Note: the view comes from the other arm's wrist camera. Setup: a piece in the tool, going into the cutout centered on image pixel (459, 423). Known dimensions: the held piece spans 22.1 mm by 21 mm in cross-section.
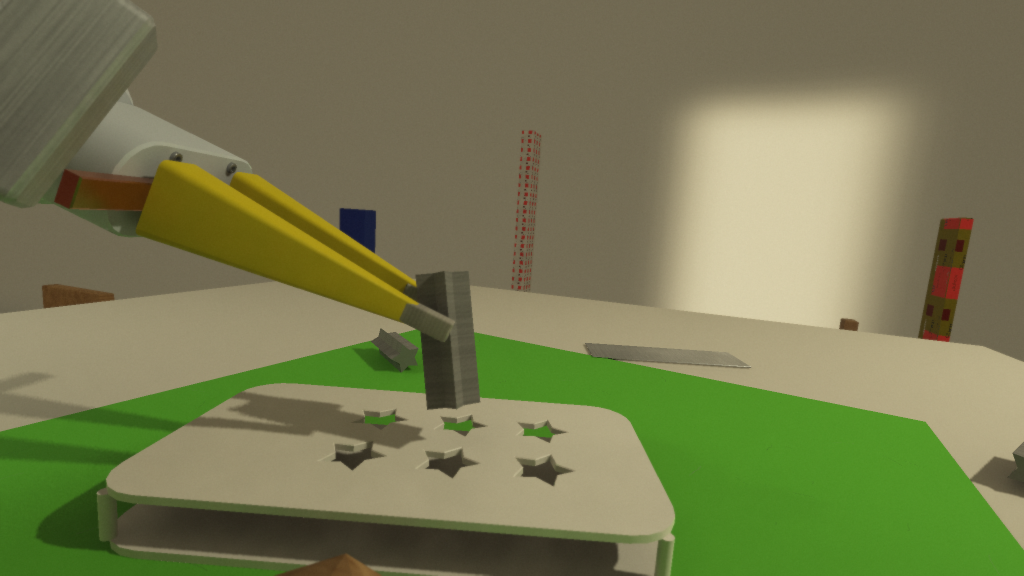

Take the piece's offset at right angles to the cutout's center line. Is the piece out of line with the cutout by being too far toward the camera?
Yes
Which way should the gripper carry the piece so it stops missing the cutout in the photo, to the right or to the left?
It should carry it to the right.
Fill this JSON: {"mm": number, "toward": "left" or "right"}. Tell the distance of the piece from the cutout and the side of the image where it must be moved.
{"mm": 3.4, "toward": "right"}
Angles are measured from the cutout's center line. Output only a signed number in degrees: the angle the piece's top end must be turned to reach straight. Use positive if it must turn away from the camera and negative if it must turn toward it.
-12
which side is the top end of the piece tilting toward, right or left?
left
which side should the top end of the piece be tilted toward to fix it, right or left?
right
